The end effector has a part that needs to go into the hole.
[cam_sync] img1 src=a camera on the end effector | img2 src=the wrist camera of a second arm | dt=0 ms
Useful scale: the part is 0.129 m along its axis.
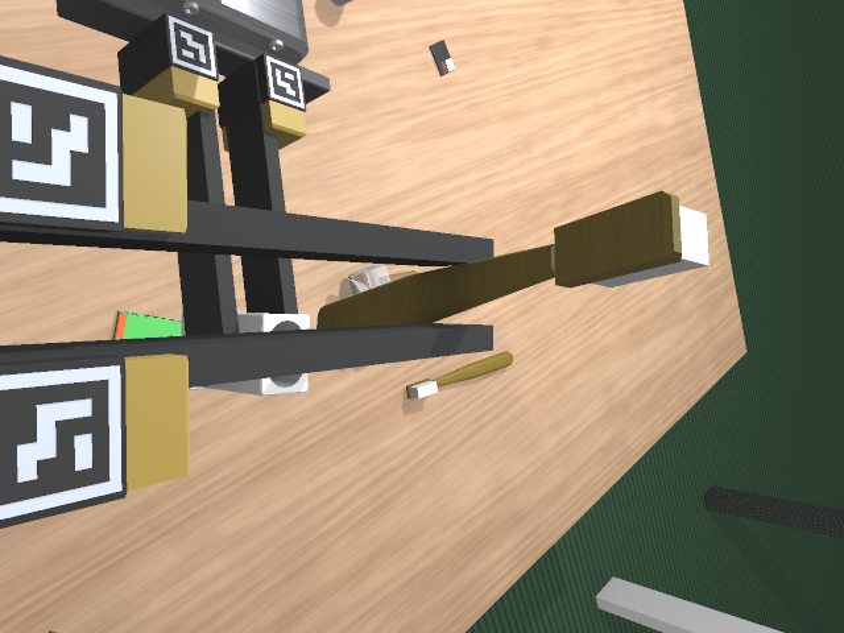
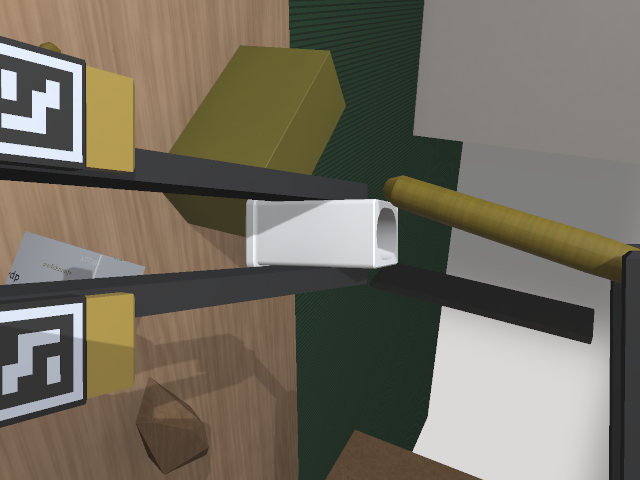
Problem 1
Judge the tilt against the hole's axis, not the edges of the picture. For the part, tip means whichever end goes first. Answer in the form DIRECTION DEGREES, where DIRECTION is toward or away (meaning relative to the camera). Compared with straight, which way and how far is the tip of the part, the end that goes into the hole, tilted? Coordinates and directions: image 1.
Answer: away 19.4

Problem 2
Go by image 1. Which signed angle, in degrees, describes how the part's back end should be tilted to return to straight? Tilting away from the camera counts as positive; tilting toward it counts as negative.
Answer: +19.4°

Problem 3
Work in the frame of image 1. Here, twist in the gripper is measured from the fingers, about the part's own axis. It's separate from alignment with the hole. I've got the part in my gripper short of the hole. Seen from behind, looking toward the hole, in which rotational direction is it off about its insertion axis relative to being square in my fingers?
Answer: Clockwise

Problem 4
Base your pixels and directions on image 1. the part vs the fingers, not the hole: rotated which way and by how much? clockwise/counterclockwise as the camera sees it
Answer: clockwise, 7.5°

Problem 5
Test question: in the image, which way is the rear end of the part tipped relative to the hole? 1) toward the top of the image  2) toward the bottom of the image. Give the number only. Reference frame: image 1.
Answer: 1

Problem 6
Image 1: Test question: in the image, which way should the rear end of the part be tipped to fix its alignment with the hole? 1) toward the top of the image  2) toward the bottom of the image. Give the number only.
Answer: 2

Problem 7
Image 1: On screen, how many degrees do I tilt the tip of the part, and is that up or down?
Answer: 7.8°, up

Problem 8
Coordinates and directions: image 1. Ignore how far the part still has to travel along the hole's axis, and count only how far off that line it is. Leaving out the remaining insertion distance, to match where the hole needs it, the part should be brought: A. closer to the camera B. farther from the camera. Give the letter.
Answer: A

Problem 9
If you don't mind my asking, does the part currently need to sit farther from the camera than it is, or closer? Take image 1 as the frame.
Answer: closer

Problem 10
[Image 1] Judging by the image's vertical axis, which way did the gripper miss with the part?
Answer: Up

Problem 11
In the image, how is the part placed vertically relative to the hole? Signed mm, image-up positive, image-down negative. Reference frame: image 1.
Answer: +8.7 mm

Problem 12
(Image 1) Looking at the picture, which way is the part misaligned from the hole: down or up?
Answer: Up

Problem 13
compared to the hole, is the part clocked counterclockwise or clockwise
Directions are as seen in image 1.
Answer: clockwise

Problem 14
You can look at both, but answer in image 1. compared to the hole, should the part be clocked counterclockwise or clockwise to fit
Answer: counterclockwise

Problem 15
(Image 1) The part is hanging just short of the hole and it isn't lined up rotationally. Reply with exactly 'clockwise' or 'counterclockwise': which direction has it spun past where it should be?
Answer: clockwise
